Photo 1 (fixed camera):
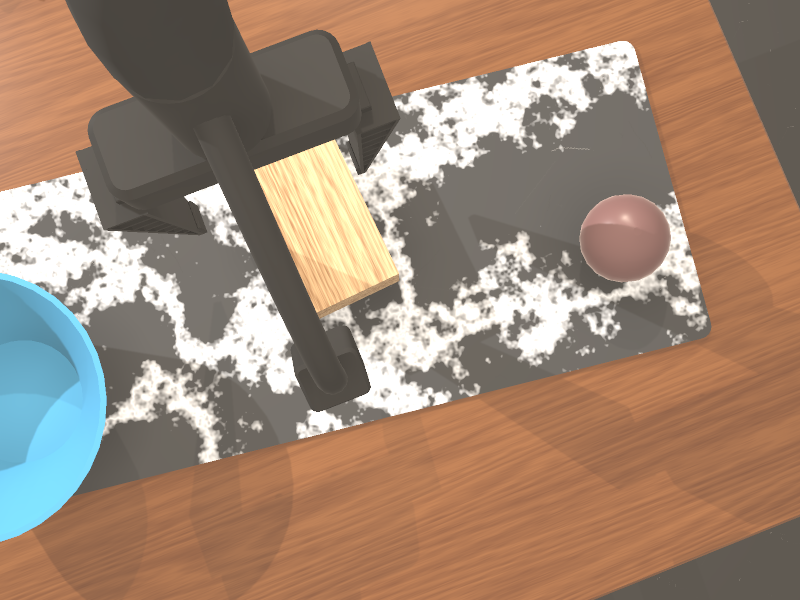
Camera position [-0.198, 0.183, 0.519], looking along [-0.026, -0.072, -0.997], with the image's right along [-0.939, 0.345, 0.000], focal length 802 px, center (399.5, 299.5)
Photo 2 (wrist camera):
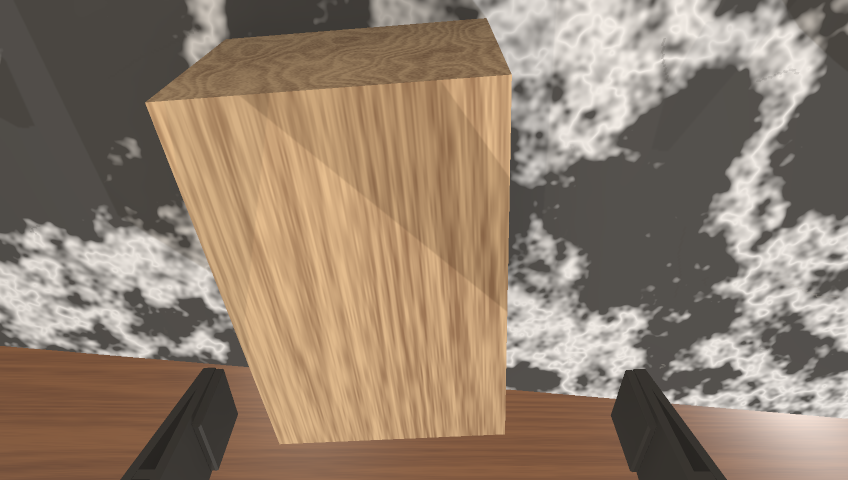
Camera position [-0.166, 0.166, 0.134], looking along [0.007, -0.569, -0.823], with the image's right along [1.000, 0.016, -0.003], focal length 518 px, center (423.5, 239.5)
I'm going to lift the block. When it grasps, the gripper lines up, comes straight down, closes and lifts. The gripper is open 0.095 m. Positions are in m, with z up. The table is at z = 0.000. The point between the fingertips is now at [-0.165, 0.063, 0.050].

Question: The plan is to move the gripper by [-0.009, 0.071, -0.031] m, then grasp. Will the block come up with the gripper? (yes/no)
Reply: yes

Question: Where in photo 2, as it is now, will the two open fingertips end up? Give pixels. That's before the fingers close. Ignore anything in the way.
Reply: [169, 63] and [606, 64]

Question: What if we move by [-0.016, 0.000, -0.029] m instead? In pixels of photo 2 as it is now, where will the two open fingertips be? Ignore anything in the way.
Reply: [206, 310] and [531, 311]

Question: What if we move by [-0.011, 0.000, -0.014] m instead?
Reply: [208, 348] and [561, 349]

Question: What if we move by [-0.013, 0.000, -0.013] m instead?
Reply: [198, 350] and [553, 351]

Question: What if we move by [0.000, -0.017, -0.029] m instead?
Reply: [271, 352] and [576, 352]

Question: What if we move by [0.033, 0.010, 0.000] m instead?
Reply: [364, 365] and [767, 367]

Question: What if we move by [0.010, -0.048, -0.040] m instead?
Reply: [318, 389] and [580, 390]
